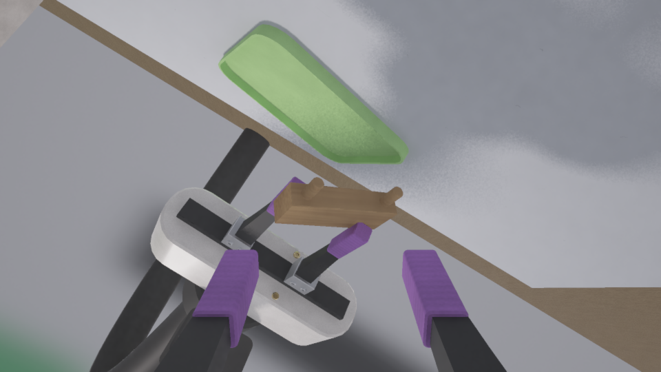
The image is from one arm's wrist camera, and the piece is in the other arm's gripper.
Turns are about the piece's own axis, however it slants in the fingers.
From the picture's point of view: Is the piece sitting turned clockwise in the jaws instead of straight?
No
